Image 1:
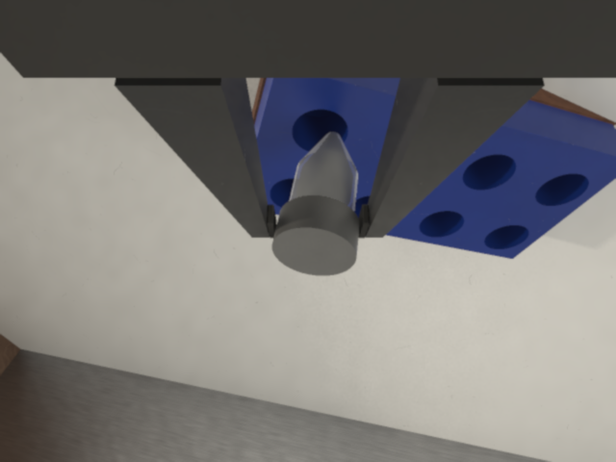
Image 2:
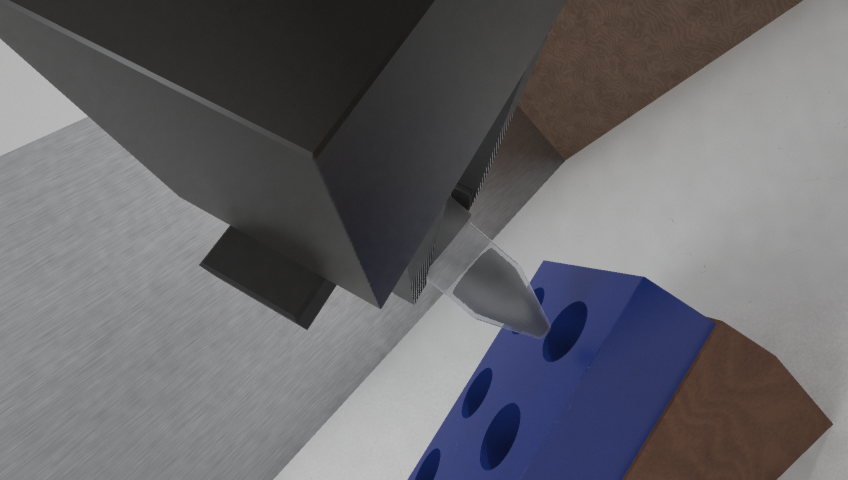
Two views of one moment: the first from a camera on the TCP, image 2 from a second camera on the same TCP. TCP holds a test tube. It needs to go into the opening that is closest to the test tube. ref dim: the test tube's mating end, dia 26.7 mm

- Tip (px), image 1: [333, 137]
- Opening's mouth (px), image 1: [320, 132]
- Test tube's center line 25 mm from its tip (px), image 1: [326, 176]
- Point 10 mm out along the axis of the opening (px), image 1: [320, 146]
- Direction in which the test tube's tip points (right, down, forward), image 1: [0.15, -0.80, 0.59]
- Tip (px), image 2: [544, 332]
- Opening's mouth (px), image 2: [563, 331]
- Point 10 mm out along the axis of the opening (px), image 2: [542, 317]
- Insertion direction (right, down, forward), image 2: [0.84, 0.53, 0.08]
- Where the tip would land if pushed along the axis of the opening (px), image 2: [563, 344]
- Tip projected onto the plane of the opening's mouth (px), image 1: [332, 125]
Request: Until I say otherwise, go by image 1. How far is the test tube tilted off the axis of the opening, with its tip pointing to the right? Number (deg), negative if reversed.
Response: +8
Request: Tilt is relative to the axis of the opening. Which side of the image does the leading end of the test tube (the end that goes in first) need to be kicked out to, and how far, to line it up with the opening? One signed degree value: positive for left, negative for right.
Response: 8°
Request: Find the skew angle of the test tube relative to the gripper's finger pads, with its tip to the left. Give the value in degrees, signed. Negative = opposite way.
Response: -8
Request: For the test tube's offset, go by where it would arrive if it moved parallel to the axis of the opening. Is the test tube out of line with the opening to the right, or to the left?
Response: right
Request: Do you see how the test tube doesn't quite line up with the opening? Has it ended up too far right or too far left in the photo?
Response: It's ended up too far right.
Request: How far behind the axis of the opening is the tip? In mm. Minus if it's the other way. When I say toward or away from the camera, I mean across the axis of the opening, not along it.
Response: -3.9
